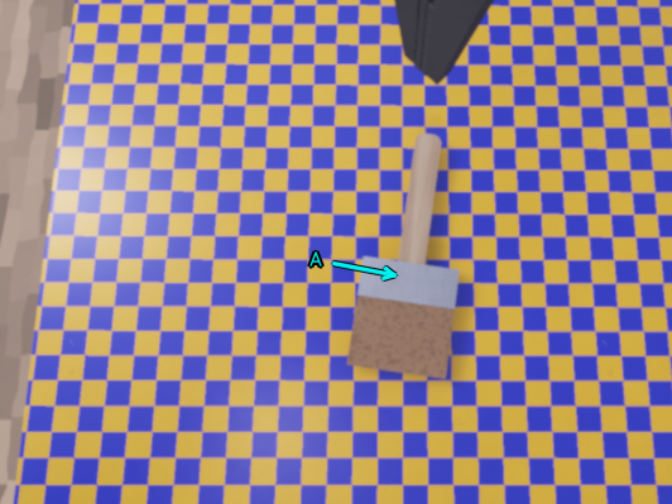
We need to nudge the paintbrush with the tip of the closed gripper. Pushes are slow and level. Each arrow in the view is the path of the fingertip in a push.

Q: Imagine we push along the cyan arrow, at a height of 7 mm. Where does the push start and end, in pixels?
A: From (333, 263) to (394, 275)

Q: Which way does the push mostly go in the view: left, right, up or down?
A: right

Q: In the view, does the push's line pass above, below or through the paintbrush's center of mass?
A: Through it

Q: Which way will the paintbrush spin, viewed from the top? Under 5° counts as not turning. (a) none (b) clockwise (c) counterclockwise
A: a
